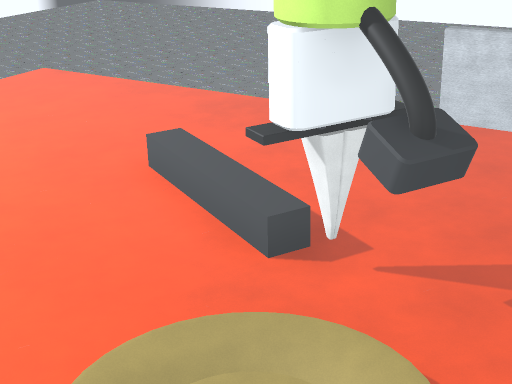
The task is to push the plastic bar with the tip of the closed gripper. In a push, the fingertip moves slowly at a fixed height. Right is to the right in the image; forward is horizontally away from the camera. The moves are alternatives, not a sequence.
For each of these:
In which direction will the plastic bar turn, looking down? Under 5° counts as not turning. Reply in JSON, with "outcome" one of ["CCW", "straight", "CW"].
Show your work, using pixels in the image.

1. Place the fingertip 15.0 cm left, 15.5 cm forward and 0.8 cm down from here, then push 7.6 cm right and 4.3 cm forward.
Center of mass: [217, 183]
Path: [138, 172] to [229, 153]
Looking along the push, its line passes 6.6 cm left of the center of mass.
Pushing on the left turns it clockwise.
Answer: {"outcome": "CW"}

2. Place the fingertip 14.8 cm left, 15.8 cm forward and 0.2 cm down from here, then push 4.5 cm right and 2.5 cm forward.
Center of mass: [217, 183]
Path: [140, 165] to [195, 154]
Looking along the push, its line passes 6.8 cm left of the center of mass.
Pushing on the left turns it clockwise.
Answer: {"outcome": "CW"}
